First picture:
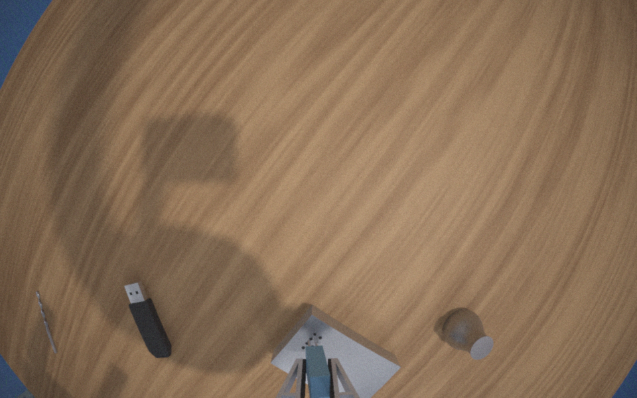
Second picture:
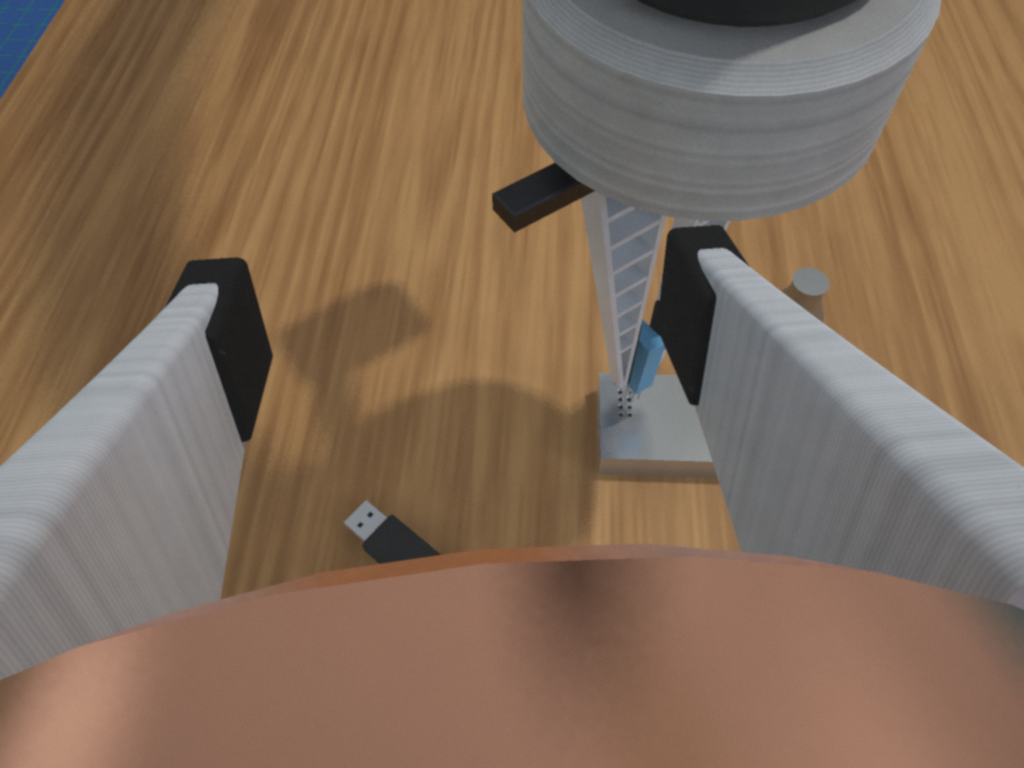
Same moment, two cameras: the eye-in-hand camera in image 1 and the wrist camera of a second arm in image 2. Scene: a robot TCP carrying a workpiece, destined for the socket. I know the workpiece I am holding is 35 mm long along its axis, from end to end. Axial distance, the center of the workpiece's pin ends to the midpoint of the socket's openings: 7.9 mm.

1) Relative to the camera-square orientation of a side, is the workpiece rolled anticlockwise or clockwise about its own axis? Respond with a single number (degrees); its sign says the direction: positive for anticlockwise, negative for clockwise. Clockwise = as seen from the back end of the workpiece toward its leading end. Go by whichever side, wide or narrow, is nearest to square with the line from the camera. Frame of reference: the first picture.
-8

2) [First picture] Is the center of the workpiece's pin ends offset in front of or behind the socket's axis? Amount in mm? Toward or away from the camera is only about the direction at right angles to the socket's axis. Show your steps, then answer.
The first picture: leading end at [312, 349], socket at [311, 343]
The second picture: leading end at [627, 390], socket at [625, 403]
Let g be the gap along the axis, d the offset away from the first picture's camera, and s the offset to the right in the first picture
s ≈ 0.4 mm
In the first picture it looks 3.4 mm out along the axis: 0.51 g + 0.86 d = 3.4
In the second picture it looks 4.8 mm out along the axis: 0.52 g - 0.58 d + 0.63 s = 4.8
Solving: g = 7.9 mm, d = -0.7 mm
Final answer: In front, 0.7 mm

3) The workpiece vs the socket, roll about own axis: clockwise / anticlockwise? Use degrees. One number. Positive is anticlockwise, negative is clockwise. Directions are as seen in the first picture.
37

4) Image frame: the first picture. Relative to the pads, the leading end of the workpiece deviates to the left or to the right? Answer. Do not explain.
Left

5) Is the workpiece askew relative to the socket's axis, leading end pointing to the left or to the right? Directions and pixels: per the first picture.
Left

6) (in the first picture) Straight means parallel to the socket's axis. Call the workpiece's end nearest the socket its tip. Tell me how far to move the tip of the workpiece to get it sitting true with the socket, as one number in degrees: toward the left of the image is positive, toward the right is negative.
-5°

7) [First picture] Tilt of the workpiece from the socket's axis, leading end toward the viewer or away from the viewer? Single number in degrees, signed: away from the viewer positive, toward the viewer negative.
1
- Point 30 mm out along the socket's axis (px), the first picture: [311, 375]
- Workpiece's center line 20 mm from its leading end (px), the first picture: [316, 370]
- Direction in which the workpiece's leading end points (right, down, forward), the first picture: [-0.10, 0.00, 0.99]
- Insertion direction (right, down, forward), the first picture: [-0.01, -0.02, 1.00]
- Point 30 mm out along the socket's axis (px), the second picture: [634, 360]
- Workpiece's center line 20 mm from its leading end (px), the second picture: [636, 359]
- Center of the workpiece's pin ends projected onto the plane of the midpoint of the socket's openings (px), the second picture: [624, 401]
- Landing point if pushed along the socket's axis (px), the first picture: [312, 342]

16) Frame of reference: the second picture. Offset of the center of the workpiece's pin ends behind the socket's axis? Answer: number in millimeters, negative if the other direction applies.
0.8
